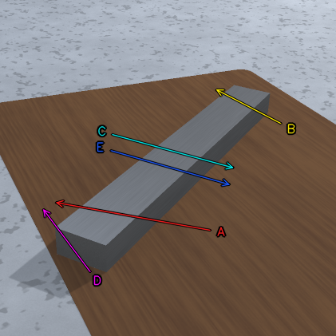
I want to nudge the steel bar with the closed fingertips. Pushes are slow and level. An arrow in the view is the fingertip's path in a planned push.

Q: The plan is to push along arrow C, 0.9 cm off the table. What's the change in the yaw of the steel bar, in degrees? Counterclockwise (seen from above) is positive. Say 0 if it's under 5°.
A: -26
